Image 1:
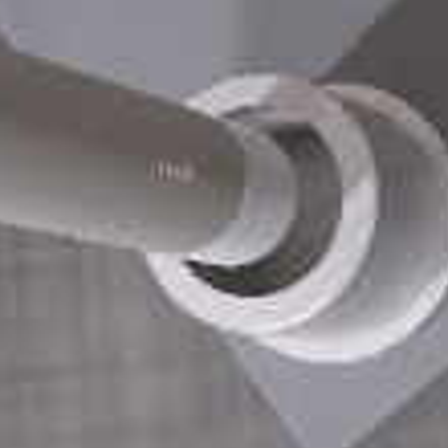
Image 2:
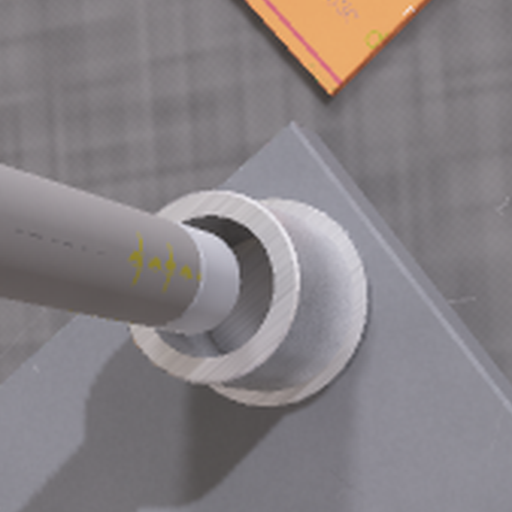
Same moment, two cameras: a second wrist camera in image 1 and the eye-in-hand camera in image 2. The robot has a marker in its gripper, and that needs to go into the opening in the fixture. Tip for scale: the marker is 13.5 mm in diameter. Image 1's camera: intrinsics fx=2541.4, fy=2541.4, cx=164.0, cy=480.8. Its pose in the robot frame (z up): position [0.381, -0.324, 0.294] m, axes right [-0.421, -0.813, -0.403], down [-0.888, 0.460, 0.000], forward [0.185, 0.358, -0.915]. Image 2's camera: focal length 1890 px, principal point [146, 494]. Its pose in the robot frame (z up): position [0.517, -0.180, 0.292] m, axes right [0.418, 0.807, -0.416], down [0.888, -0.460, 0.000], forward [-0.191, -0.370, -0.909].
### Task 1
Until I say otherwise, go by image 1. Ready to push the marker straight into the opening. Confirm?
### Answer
Yes. It's lined up and straight, so push it straight in.
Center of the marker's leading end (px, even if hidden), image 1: [236, 197]
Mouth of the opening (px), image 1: [252, 201]
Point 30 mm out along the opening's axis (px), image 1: [125, 167]
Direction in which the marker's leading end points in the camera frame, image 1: [0.41, 0.00, 0.91]
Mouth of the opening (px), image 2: [207, 286]
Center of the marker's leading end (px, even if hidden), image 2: [194, 283]
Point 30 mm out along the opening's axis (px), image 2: [109, 261]
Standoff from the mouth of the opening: 4 mm
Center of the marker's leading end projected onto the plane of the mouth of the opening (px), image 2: [207, 286]
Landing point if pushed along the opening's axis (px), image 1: [252, 201]
